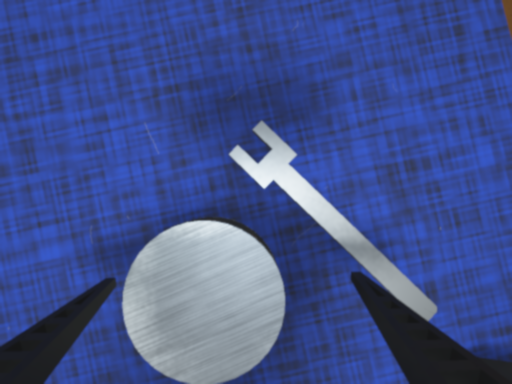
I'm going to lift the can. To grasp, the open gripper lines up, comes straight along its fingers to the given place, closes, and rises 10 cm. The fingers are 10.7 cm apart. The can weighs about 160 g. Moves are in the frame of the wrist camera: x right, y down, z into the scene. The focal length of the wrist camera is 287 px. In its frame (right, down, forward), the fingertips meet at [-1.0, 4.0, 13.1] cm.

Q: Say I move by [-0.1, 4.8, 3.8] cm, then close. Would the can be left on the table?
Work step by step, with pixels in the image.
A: Open fingertips: [145, 344] and [328, 339]
Their height above the table: 1.6 cm
Way in: clear.
The fingers overlap it by 2.0 cm from their tips.
They meet a corner or a slope.
That's too steep for friction to hold.
Answer: Yes.
